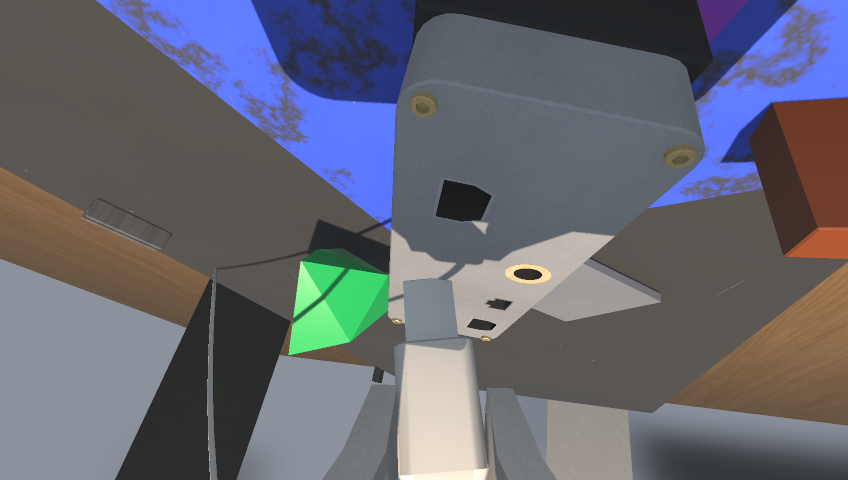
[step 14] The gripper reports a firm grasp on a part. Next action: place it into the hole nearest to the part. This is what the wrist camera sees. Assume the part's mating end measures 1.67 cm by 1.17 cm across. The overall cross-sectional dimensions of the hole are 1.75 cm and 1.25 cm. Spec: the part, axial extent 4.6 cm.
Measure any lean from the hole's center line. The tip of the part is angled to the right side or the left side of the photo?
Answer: It is angled to the left side.
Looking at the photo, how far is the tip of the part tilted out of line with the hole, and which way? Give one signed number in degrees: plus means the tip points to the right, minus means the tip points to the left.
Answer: -14°
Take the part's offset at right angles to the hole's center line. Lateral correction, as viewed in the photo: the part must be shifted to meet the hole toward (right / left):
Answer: Right
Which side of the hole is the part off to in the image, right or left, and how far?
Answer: Left, 5.0 mm
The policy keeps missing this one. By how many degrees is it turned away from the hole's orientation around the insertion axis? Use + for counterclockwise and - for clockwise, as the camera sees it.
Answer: 9°
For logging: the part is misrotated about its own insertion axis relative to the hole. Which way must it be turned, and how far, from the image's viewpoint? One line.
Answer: clockwise 9 degrees
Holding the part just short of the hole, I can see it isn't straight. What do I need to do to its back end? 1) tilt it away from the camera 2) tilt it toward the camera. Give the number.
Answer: 1
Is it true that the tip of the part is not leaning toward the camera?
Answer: Yes
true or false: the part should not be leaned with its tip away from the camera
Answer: true
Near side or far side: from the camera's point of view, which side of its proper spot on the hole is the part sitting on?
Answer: Far side
